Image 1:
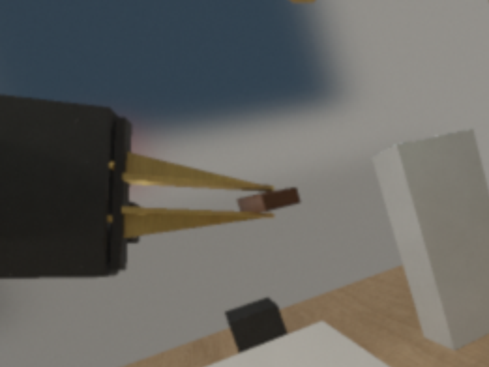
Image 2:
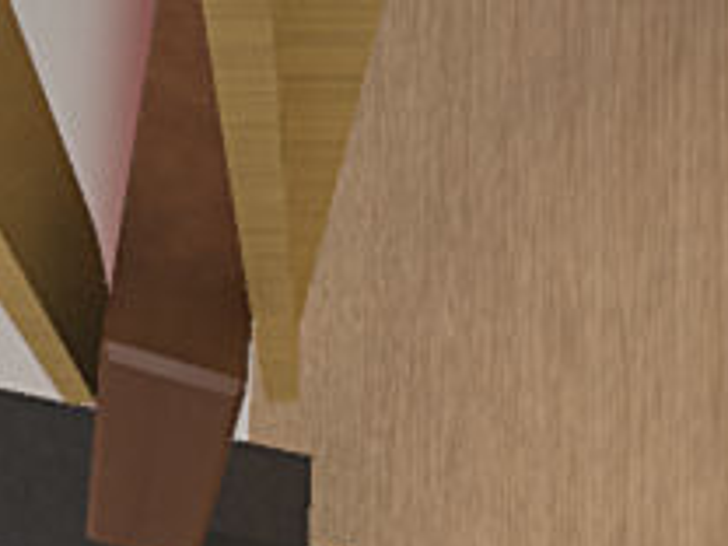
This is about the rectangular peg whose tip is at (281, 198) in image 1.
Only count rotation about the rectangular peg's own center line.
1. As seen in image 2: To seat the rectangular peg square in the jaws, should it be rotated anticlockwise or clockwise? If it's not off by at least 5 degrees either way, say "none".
Anticlockwise
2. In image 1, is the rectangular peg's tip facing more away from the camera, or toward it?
Toward
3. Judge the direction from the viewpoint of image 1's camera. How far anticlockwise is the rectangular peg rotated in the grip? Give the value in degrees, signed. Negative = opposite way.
19
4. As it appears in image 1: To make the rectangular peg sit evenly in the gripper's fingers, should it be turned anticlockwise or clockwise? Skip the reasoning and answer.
Clockwise
